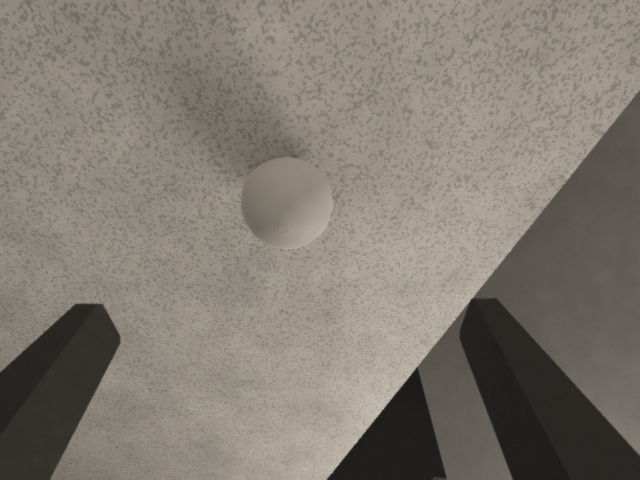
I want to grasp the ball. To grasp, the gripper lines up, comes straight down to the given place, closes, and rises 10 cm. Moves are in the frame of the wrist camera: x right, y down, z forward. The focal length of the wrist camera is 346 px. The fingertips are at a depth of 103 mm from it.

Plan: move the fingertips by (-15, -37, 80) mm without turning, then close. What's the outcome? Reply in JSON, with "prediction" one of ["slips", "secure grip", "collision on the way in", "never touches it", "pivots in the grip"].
{"prediction": "secure grip"}

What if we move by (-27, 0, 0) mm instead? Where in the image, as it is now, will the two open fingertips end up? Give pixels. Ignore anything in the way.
(21, 320) and (373, 316)

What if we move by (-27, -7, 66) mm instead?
(137, 275) and (351, 272)

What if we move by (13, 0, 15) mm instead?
(174, 310) and (483, 306)

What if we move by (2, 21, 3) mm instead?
(123, 386) and (466, 381)

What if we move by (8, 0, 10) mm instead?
(155, 314) and (477, 310)

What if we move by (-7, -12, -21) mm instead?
(31, 288) and (472, 283)

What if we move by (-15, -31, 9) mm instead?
(81, 218) and (405, 214)
